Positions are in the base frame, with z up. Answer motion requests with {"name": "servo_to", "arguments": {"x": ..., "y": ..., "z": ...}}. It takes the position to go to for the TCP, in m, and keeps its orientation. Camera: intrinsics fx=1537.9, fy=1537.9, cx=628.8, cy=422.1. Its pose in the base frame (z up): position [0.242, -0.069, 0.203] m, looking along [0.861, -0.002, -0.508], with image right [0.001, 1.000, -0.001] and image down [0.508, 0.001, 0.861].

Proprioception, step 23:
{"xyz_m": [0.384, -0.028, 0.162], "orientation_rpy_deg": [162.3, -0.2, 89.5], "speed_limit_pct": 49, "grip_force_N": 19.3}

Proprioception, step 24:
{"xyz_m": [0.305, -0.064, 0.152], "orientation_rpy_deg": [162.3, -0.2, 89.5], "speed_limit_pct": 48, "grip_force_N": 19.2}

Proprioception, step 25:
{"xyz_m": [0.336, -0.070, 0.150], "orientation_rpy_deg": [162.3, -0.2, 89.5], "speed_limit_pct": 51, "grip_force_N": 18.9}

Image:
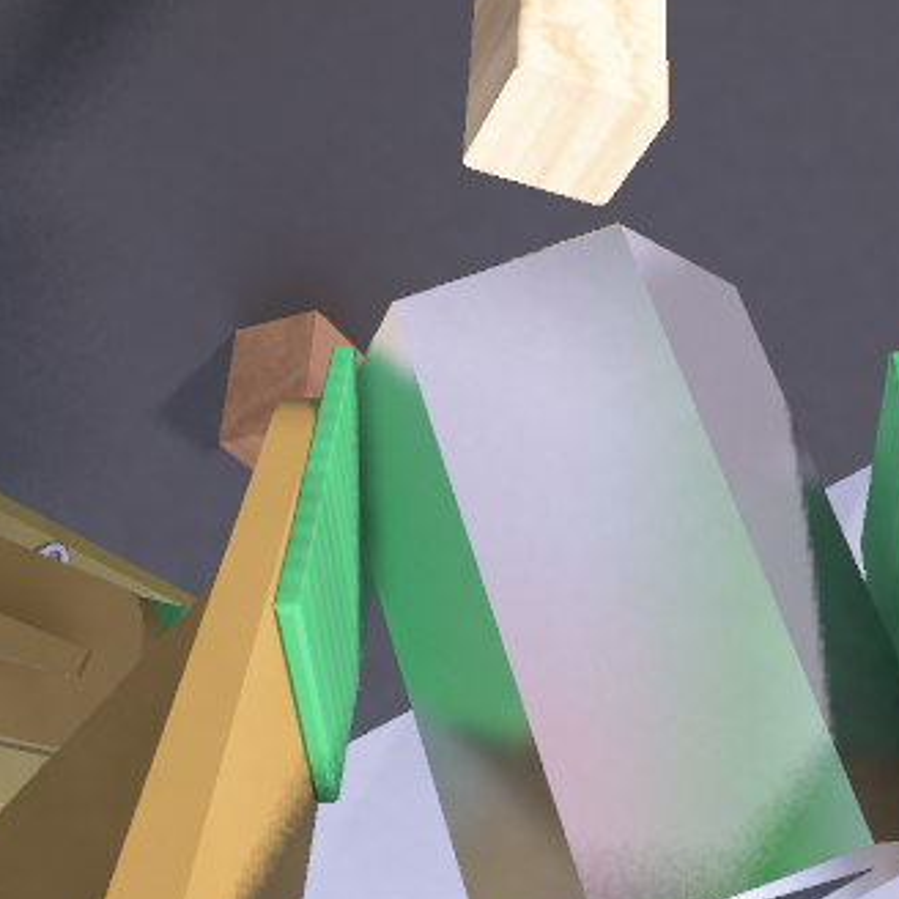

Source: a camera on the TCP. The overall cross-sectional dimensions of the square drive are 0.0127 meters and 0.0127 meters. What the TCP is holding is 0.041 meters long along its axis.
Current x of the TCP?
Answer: 0.336

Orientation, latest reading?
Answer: [162.3, -0.2, 89.5]

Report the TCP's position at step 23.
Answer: [0.384, -0.028, 0.162]
